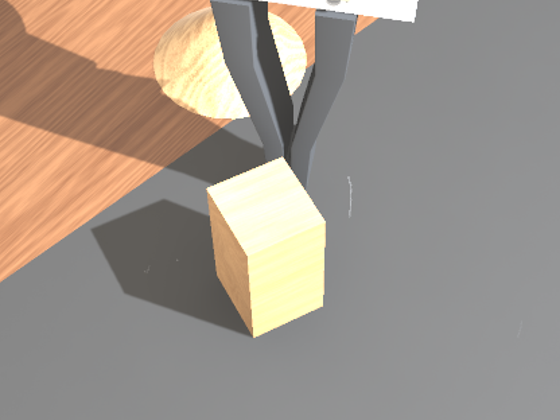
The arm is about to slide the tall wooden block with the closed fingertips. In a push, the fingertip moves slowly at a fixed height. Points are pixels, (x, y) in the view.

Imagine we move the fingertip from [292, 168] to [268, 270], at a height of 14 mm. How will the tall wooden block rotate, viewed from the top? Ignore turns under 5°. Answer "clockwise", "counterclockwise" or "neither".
clockwise
